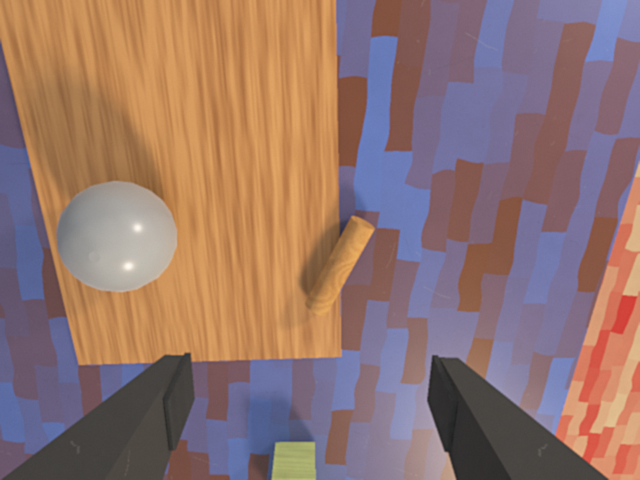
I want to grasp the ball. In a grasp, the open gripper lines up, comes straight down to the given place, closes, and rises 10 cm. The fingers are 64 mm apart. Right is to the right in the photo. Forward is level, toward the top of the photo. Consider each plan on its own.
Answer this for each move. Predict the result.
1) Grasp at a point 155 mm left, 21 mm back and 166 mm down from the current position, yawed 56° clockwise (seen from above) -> A finger hits the ball on the way in.
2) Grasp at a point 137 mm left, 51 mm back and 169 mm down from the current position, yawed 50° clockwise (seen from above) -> A finger hits the ball on the way in.
